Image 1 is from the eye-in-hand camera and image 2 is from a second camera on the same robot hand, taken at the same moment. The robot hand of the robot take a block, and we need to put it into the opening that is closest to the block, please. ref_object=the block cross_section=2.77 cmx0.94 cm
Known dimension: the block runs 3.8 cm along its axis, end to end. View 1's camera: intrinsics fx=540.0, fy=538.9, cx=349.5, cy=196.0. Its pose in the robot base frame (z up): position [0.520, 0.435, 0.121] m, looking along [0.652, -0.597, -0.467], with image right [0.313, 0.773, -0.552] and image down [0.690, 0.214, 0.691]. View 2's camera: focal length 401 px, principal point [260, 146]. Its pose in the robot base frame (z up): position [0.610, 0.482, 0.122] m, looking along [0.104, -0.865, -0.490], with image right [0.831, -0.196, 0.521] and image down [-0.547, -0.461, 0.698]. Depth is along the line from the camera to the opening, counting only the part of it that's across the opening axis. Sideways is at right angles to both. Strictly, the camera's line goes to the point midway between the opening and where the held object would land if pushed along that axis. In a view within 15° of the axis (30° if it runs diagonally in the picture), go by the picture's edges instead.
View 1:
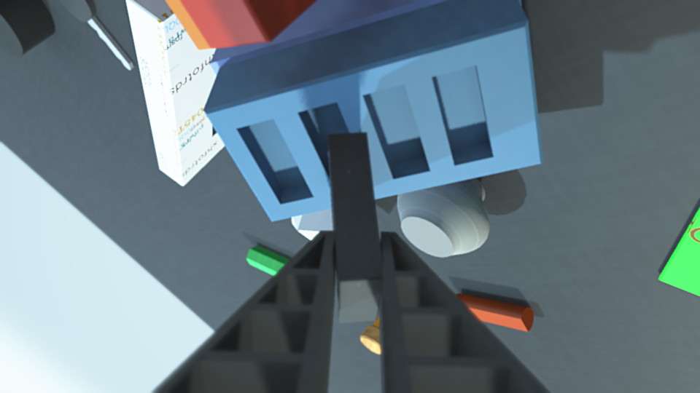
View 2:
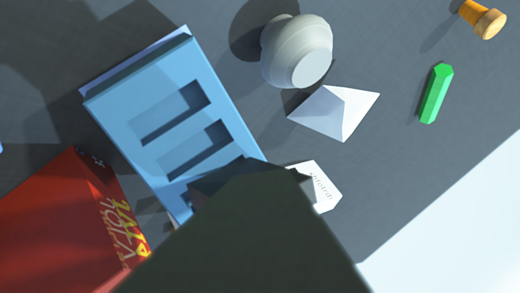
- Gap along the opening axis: 4.2 mm
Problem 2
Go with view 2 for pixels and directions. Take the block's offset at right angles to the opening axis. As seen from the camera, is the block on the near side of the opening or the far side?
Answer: near
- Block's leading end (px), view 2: [222, 180]
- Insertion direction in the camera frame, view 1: [0.03, -0.69, 0.72]
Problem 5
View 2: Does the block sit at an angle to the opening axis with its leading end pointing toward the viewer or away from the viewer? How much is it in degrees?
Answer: 1.9° away
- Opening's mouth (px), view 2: [218, 184]
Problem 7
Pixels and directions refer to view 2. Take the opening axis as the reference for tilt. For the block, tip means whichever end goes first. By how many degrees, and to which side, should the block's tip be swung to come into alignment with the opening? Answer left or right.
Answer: 16.3 degrees, right
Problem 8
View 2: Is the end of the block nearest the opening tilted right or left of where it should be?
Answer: left
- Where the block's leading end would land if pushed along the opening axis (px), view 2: [219, 176]
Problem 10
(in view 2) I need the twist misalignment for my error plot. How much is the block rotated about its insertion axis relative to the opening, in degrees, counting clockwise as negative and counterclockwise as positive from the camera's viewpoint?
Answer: -18.4°
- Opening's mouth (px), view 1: [336, 150]
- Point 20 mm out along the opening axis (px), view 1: [332, 203]
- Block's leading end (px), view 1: [347, 164]
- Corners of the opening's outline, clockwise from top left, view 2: [179, 195], [242, 153], [255, 173], [193, 215]
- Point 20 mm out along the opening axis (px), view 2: [231, 208]
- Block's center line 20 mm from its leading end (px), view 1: [353, 232]
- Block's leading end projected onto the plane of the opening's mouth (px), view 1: [347, 154]
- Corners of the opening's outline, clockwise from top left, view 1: [297, 112], [337, 102], [370, 184], [335, 192]
